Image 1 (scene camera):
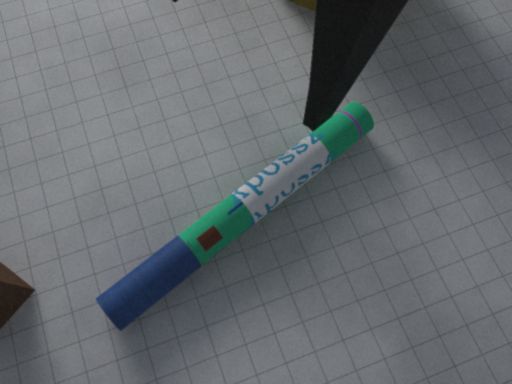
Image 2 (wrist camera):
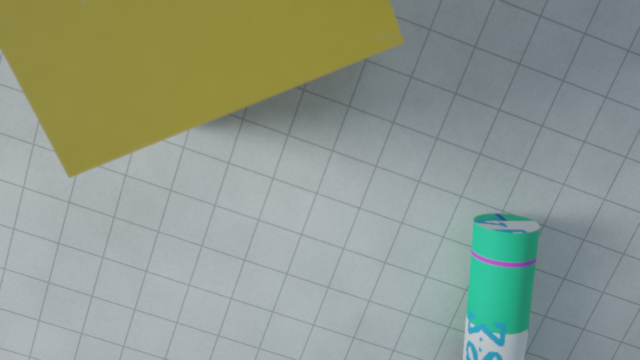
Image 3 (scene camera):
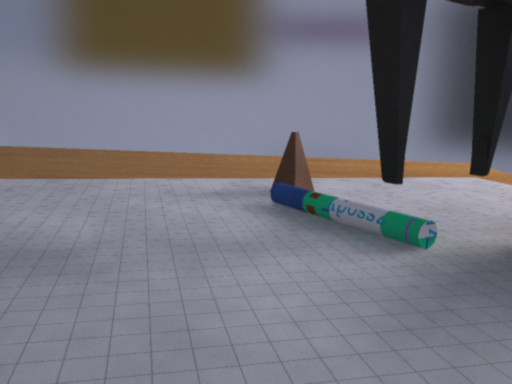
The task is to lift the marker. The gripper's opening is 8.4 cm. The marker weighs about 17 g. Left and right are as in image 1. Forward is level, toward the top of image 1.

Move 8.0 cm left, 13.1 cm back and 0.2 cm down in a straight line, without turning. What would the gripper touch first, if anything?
The pyramid
